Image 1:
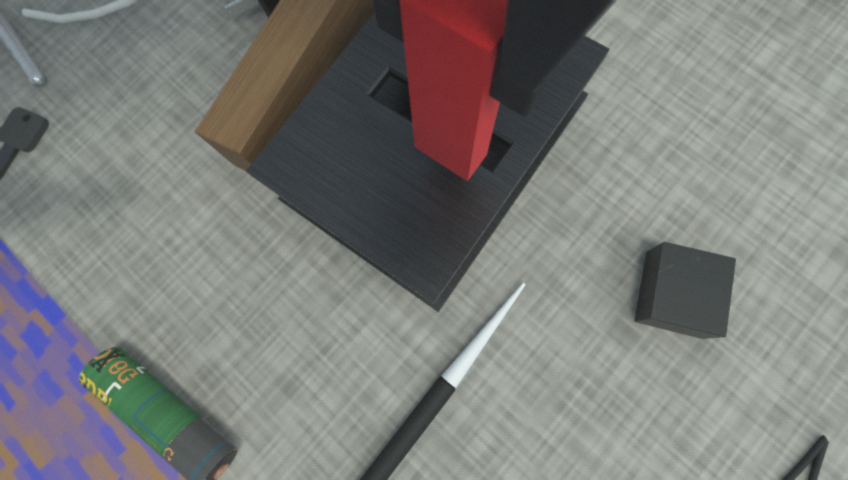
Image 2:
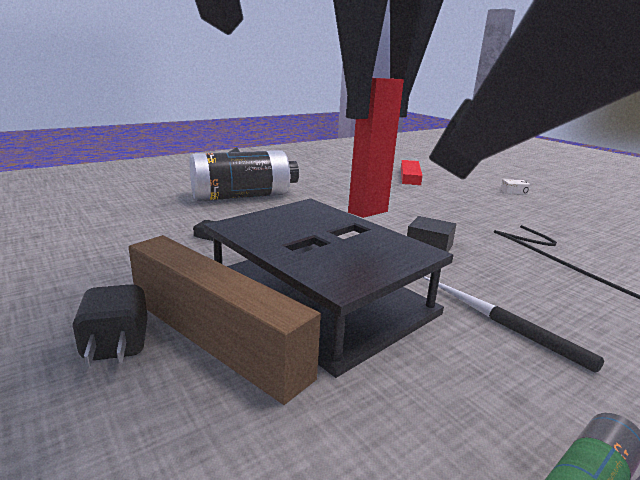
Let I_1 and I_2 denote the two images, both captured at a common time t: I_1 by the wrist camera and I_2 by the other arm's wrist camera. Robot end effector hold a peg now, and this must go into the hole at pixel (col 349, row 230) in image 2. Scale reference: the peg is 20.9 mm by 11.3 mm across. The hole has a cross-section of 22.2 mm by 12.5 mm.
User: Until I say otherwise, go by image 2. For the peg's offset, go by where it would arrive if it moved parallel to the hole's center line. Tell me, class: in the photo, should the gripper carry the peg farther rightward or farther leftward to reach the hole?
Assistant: It should carry it farther leftward.

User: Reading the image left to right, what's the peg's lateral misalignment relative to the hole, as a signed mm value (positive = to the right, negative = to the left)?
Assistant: +9.9 mm

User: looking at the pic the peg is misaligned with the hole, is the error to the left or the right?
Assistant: to the right

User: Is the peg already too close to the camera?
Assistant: Yes

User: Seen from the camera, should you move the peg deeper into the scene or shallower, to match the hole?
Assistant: Deeper

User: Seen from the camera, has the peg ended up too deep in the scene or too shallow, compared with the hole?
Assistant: Too shallow

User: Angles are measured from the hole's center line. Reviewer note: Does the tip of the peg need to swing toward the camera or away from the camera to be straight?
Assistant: The tip needs to swing 2.9° away from the camera.

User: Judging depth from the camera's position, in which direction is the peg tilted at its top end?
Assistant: Away from the camera's position

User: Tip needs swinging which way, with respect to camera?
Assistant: Away from the camera.
